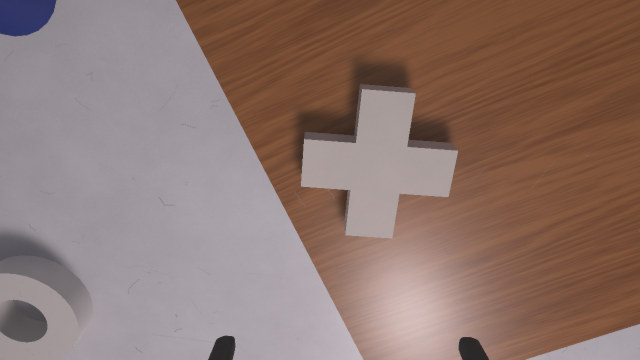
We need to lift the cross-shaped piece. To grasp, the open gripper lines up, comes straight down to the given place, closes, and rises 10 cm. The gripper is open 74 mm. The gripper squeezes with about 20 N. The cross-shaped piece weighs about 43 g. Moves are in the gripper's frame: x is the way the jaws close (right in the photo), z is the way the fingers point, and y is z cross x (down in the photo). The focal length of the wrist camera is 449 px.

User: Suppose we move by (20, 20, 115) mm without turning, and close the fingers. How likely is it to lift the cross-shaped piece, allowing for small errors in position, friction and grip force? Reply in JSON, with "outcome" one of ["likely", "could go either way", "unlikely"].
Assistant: {"outcome": "could go either way"}
